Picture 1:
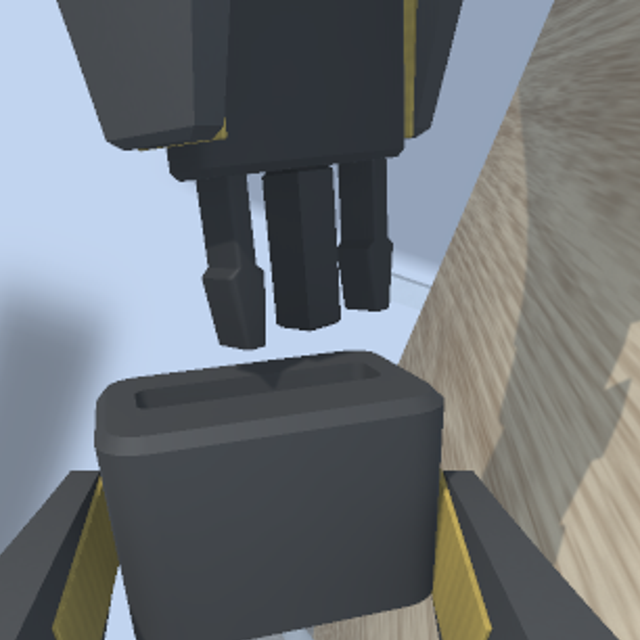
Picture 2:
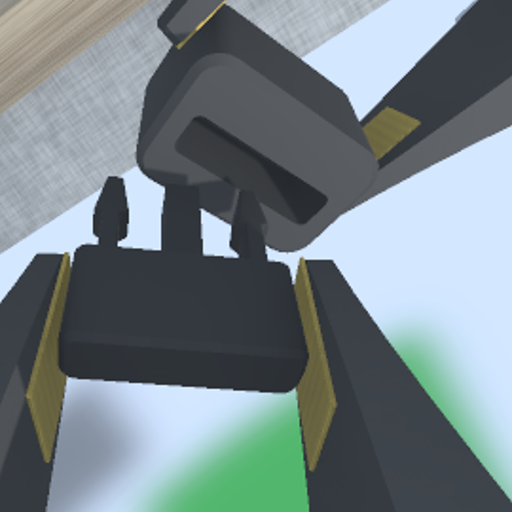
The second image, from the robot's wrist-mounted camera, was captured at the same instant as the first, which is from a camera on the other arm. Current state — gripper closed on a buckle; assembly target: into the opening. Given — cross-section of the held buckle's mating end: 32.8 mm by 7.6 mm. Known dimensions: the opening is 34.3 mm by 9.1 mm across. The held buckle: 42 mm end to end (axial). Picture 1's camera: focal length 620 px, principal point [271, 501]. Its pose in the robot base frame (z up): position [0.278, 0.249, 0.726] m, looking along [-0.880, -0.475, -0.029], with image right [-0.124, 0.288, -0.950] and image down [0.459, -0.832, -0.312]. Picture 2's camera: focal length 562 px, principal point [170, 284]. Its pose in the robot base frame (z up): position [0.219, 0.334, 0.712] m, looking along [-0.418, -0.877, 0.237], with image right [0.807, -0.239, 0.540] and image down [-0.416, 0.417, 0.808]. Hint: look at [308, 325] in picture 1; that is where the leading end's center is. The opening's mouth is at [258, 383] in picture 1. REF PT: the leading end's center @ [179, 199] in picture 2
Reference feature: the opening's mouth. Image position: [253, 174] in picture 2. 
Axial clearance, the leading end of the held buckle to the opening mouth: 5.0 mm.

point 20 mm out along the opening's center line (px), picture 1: [246, 229]
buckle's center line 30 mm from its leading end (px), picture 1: [291, 96]
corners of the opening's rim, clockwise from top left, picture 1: [134, 391], [361, 361], [385, 376], [136, 410]
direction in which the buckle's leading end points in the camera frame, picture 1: [0.11, 0.88, 0.46]
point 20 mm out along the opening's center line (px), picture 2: [262, 234]
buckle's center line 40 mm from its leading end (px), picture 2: [183, 355]
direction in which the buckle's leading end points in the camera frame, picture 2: [0.00, -0.69, 0.72]
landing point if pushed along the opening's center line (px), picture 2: [180, 185]
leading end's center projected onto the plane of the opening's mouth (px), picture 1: [310, 357]
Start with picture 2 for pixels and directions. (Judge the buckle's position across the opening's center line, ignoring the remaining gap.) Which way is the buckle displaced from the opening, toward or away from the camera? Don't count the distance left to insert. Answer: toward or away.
away
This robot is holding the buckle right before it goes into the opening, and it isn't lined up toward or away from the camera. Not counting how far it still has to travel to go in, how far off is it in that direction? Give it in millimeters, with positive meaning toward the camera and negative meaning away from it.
-1.6 mm
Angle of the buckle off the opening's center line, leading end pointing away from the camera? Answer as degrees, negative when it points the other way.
-2
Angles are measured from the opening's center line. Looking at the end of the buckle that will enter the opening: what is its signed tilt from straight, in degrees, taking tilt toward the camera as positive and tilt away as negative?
2°
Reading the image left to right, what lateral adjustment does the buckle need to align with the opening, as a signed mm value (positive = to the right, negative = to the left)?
+15.1 mm
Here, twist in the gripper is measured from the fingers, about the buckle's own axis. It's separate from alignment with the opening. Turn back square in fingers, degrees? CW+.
-7°
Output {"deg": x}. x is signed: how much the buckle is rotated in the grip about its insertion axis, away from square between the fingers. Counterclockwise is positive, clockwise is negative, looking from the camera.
{"deg": -7}
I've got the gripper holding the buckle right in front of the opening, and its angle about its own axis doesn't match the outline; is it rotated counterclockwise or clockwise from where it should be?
It's rotated 26° counterclockwise from where it should be.
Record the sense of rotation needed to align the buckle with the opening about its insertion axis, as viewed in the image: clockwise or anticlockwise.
clockwise
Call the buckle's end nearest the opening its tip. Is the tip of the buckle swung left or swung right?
It's swung left.
